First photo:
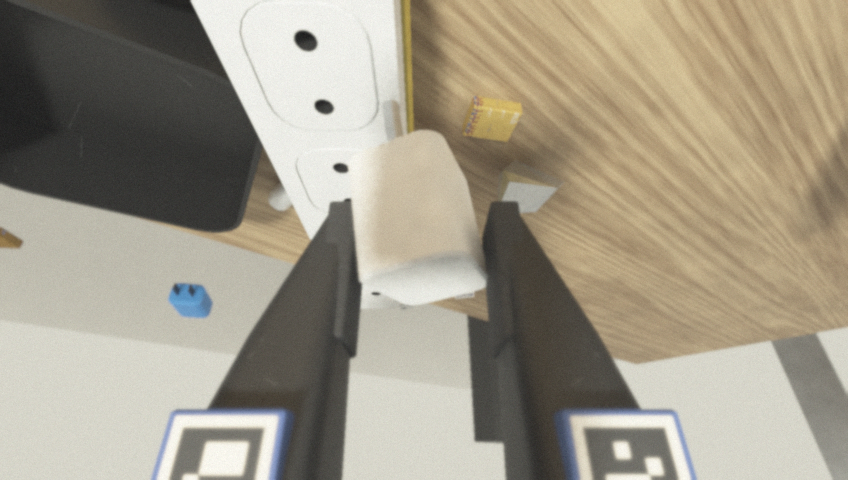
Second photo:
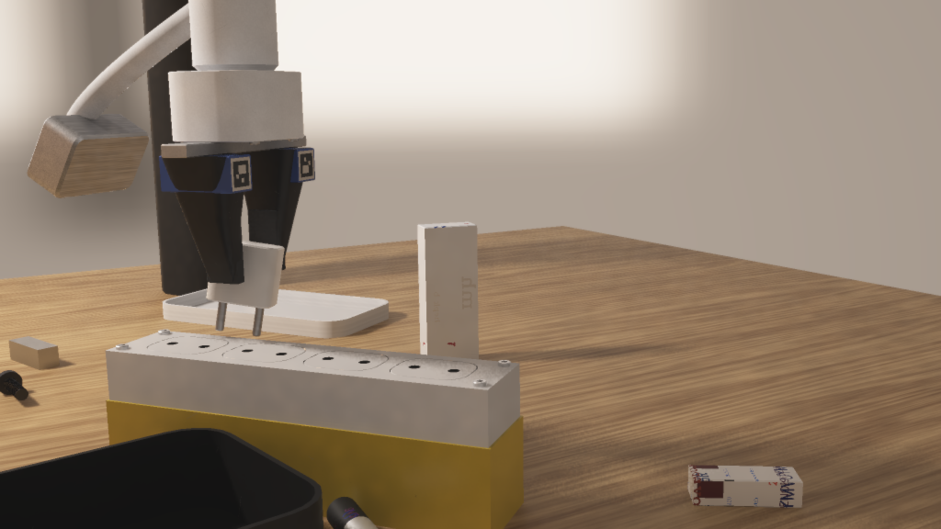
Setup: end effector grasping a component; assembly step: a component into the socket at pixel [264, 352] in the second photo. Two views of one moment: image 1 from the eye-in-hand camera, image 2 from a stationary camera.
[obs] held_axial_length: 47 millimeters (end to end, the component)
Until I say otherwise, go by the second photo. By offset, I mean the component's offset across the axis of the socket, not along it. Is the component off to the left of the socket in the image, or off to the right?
It's off to the left.

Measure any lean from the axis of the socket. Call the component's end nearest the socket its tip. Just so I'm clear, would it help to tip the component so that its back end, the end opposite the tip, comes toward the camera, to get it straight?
Yes

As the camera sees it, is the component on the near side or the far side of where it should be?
the far side

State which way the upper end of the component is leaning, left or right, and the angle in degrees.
Right, 10.6 degrees

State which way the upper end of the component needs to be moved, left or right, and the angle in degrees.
Left, 10.6 degrees
